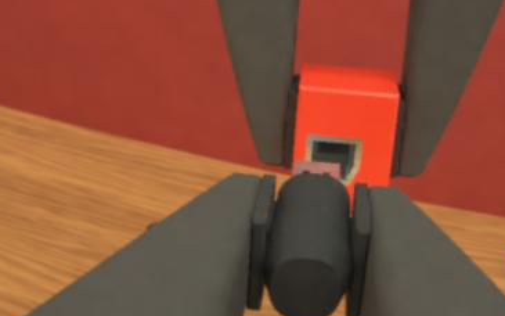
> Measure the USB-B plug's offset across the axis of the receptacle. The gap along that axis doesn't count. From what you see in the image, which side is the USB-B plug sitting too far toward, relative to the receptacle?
The left

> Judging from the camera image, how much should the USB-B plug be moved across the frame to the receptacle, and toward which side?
2.9 mm toward the right

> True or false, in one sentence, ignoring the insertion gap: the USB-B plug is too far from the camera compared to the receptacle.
False, it is not too far from the camera.

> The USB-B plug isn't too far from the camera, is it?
No, it isn't.
